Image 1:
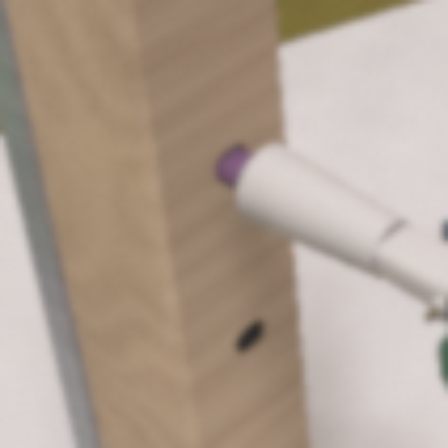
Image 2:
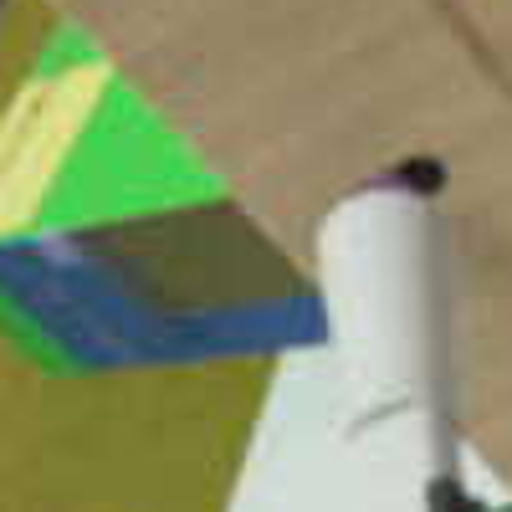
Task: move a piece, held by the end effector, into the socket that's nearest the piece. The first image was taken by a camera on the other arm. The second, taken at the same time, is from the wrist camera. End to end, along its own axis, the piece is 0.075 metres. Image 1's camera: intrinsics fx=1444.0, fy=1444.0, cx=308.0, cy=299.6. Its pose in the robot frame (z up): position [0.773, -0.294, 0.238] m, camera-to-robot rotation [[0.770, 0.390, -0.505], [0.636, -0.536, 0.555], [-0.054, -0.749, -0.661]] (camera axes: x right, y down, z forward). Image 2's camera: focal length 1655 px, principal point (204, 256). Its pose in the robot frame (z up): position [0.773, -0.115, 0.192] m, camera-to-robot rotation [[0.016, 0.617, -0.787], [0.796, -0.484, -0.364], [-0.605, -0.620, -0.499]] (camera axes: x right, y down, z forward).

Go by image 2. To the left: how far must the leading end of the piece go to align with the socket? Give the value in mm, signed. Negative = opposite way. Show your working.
Tip at (382, 195), socket at (412, 181)
Gap along the axis ≈ 2.7 mm
Pushed straight in, it lands at (380, 179)
Its miss has a component of 31.2 px to the left
Scale that way ≈ 9.67 px/mm
Offset = 31.2 / 9.67 = 3.2 mm
=> -3.2

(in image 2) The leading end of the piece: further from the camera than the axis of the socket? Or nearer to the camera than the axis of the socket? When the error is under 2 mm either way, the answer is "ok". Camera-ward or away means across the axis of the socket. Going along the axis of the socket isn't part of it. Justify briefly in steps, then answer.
Image 2: tip at (382, 195), socket at (412, 181)
Image 1: tip at (230, 165), socket at (231, 162)
Let g be the gap along the axis, d the offset away from image 2's camera, and s the offset to the right in image 2
s ≈ -3.2 mm
In image 2 it looks 1.0 mm out along the axis: 0.61 g + 0.79 d + 0.01 s = 1.0
In image 1 it looks 0.4 mm across the axis (down is positive): 0.95 d - 0.32 s = 0.4
Solving: g = 2.5 mm, d = -0.7 mm
=> ok

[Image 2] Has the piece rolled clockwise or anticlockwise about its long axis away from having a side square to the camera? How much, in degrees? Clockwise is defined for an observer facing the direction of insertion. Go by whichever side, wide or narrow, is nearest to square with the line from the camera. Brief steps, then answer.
Across its tip, its midline runs from (353, 211) to (411, 179)
Square to the camera, that would run from (347, 198) to (416, 192)
So it's rolled about 29° anticlockwise
=> 29° anticlockwise

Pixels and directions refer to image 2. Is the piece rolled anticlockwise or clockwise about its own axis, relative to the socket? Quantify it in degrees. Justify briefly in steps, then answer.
Across its tip, its midline runs from (353, 211) to (411, 179)
Matched to the socket, that would run from (353, 211) to (411, 179)
So it's rolled about 0°
=> 0°

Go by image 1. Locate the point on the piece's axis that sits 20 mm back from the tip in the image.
(321, 212)

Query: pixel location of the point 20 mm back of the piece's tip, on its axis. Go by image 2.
(393, 326)

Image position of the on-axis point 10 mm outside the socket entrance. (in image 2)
(419, 243)

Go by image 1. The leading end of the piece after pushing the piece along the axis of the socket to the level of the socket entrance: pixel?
(219, 159)

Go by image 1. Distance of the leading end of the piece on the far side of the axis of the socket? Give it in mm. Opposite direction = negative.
-3.3

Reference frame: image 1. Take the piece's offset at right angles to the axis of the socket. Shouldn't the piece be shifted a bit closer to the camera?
No
